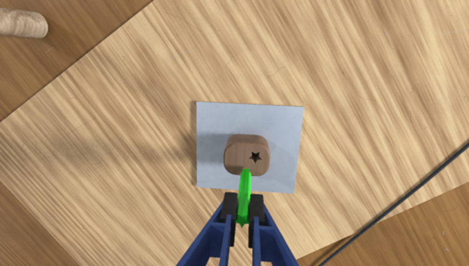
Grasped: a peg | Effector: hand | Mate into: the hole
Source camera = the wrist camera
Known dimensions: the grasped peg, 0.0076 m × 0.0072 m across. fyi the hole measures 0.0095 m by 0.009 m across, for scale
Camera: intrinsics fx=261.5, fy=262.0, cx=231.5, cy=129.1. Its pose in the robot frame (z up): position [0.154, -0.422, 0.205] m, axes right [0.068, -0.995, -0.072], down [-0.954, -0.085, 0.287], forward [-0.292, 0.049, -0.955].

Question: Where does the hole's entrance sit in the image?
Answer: x=255, y=157

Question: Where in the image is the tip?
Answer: x=245, y=172

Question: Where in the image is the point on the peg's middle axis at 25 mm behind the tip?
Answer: x=244, y=185

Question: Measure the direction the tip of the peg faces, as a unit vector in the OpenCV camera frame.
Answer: [0.08, -0.19, 0.98]

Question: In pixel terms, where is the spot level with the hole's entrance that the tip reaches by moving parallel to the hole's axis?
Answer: x=246, y=170

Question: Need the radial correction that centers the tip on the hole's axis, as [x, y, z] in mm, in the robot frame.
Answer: [11.1, -5.8, 0.0]

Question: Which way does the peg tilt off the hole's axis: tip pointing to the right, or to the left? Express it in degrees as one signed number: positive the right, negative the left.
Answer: 0

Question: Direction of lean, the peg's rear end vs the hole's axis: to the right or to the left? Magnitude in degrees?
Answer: 0°

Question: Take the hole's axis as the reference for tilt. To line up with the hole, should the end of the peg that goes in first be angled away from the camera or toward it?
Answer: toward

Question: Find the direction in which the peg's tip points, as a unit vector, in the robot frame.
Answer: [-0.10, -0.01, -0.99]

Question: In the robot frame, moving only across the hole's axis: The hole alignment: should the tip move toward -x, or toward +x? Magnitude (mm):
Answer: +x, 11 mm

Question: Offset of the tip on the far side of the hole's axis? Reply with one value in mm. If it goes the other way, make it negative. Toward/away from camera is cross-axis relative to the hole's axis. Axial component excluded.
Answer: 11

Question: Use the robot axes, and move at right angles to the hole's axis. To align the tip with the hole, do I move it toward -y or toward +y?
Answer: -y

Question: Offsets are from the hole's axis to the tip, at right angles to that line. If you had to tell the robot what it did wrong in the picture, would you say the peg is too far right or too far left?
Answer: I'd say it's too far left.

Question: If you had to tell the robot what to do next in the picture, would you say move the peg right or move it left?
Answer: I'd say move it right.
